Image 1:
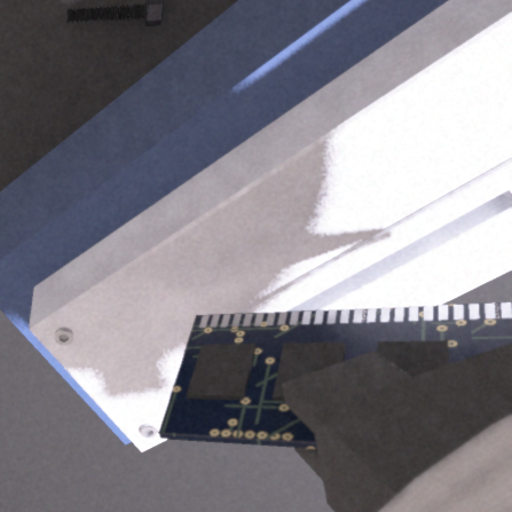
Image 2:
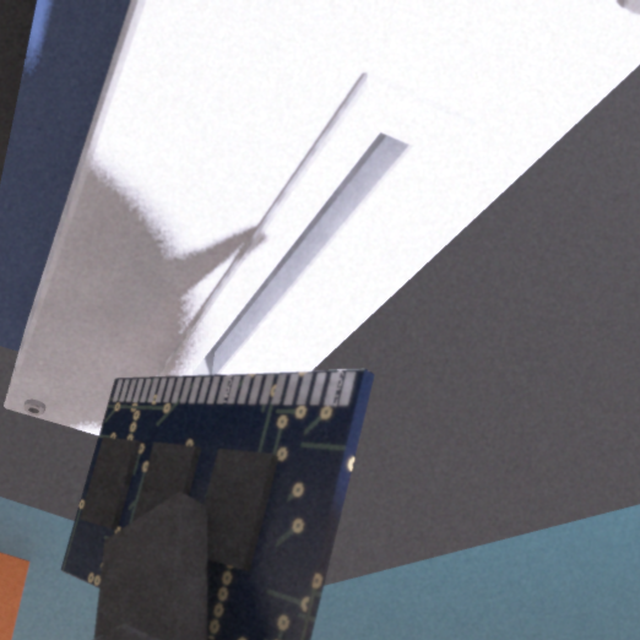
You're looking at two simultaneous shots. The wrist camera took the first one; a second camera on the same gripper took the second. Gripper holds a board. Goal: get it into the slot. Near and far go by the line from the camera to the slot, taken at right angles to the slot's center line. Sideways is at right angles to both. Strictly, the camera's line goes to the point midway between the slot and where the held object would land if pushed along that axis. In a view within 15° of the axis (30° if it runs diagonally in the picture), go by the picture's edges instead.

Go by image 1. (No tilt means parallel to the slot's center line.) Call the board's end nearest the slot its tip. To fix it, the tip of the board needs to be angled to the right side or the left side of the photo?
It needs to be angled to the left side.
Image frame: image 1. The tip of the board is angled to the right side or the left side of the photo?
It is angled to the right side.
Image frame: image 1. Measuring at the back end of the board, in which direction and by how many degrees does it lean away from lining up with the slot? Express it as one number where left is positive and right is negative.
+22°
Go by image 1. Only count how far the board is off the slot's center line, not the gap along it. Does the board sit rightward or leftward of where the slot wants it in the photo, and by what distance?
Leftward, 6.0 mm
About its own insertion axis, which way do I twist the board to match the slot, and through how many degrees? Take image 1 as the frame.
Counterclockwise, through 20 degrees.
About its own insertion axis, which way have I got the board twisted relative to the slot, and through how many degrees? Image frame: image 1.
Clockwise, through 20 degrees.
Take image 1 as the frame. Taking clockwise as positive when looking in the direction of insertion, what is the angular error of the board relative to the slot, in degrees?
20°
